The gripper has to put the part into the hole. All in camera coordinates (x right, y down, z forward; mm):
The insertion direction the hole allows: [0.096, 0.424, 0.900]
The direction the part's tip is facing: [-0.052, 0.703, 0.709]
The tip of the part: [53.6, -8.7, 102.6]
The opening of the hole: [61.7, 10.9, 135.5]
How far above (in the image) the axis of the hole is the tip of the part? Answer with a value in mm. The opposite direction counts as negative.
3.6

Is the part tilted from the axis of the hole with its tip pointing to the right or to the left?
left

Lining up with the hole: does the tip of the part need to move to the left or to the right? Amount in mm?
right, 4.4 mm

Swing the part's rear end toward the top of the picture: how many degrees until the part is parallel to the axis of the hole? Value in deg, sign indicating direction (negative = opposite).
-19
